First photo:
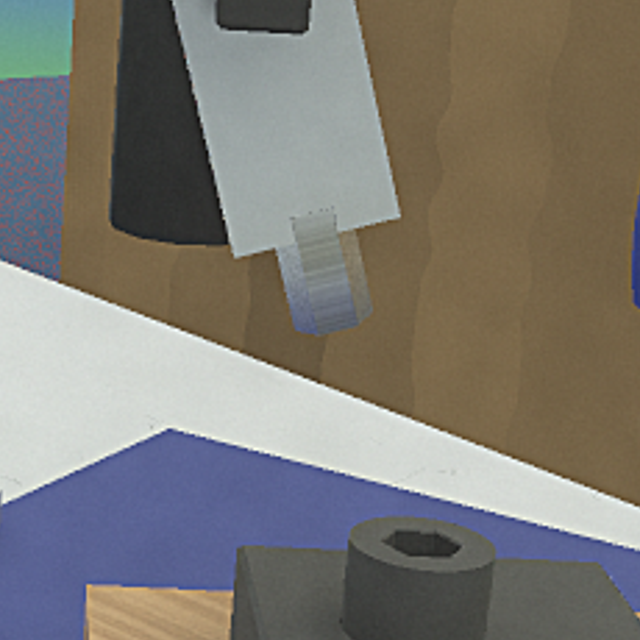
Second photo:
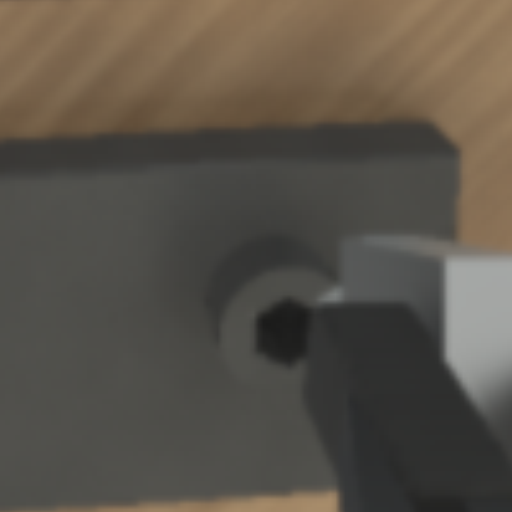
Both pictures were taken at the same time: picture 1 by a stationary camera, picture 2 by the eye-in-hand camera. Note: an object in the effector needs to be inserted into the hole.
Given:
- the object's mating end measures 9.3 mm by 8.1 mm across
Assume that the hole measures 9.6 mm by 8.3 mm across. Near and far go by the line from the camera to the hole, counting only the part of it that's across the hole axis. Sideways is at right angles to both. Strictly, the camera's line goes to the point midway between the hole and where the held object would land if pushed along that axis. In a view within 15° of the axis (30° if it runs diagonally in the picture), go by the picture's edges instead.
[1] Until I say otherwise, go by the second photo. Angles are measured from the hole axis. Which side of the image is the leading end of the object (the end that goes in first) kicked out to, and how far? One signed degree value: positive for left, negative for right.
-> 8°
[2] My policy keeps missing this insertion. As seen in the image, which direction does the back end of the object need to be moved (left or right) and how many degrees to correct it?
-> Left, 8 degrees
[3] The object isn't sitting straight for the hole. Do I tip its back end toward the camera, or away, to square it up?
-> Away
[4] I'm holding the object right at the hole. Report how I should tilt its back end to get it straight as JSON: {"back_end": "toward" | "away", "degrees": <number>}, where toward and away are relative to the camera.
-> {"back_end": "away", "degrees": 16}
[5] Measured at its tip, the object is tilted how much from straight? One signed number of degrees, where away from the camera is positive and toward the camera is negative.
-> +16°
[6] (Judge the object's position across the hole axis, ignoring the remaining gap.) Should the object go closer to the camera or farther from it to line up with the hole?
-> Farther
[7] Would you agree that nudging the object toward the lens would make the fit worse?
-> Yes
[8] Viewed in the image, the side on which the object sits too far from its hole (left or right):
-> Right
